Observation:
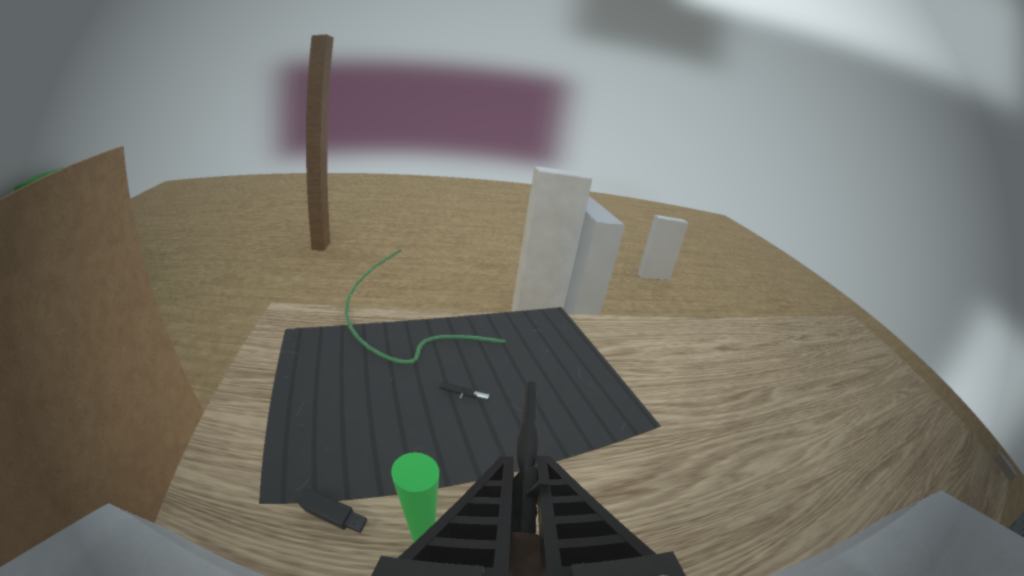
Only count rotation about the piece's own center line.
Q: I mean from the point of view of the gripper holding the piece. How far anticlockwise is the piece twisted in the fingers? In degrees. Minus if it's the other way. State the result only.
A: -18
